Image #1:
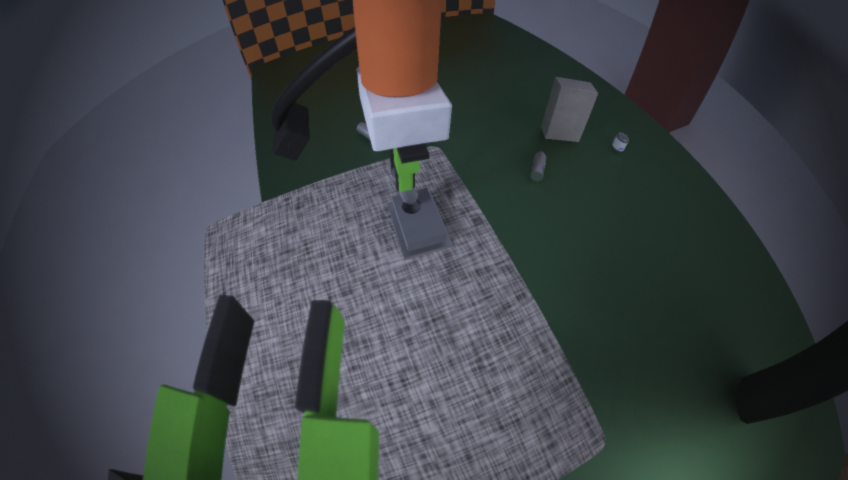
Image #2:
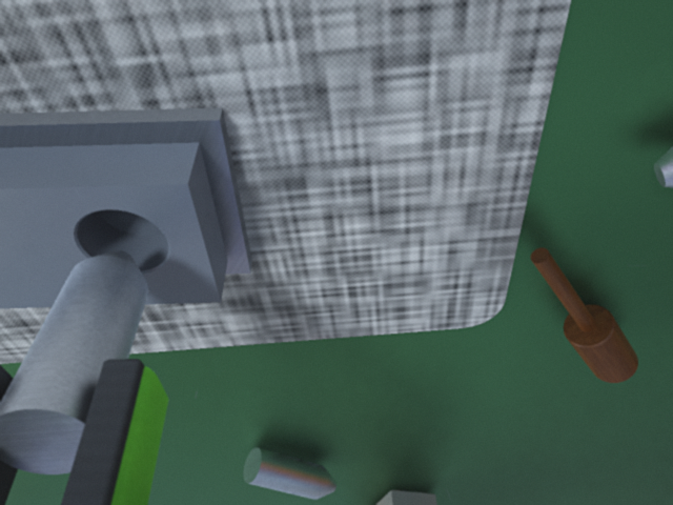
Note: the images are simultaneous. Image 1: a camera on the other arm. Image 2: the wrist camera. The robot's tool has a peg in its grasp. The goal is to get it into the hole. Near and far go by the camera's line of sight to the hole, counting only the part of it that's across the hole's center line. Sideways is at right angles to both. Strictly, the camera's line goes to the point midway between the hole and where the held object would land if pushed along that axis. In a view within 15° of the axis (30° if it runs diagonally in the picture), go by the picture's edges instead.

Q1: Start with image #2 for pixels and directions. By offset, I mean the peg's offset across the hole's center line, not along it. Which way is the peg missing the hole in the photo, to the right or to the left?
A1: It's missing it to the right.
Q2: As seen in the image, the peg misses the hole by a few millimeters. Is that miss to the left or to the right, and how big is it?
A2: To the right, 1 mm
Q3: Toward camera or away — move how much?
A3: 1 mm toward the camera.
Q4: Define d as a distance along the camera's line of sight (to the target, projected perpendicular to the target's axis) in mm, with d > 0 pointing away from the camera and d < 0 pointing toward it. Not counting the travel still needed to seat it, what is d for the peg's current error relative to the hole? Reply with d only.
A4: 1
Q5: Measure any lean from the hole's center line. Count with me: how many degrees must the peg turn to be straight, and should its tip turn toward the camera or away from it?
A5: 12 degrees, toward the camera.
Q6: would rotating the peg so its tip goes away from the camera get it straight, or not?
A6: no
